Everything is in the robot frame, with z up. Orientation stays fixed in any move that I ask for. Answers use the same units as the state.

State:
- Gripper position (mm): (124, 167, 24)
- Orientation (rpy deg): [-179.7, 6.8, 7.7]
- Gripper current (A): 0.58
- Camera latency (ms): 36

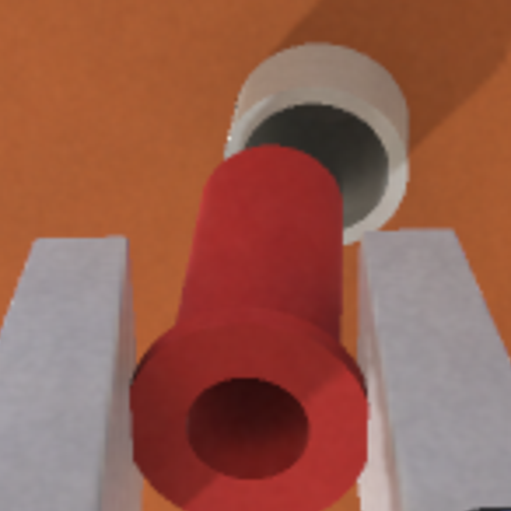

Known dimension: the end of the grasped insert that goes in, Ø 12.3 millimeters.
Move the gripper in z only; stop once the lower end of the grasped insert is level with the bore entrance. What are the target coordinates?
(124, 167, 21)
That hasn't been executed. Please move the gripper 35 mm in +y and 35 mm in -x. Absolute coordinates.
(89, 202, 24)
